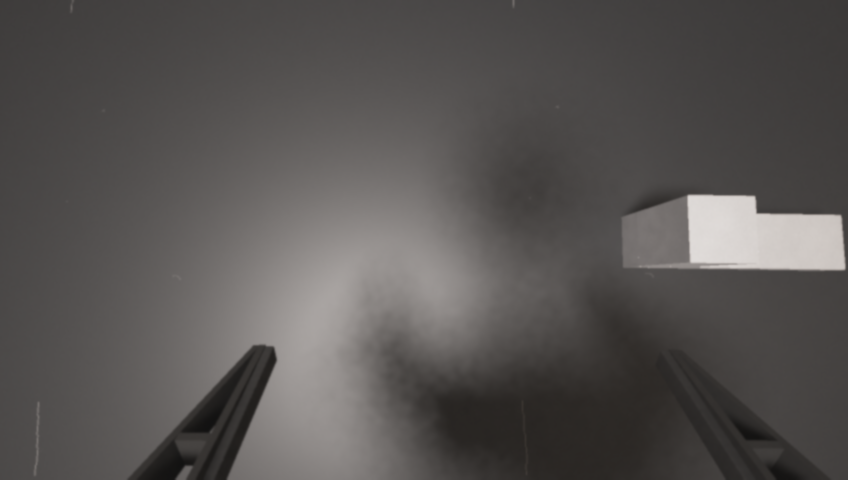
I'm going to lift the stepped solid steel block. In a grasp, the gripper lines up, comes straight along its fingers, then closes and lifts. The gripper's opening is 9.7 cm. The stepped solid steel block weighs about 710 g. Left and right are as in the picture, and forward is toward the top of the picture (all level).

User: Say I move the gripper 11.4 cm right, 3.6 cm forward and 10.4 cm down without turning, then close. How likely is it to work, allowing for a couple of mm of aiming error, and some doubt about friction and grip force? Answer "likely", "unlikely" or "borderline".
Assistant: likely

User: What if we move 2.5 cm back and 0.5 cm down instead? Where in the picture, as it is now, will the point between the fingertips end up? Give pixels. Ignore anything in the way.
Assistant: (465, 448)

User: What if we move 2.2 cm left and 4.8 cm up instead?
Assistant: (344, 412)
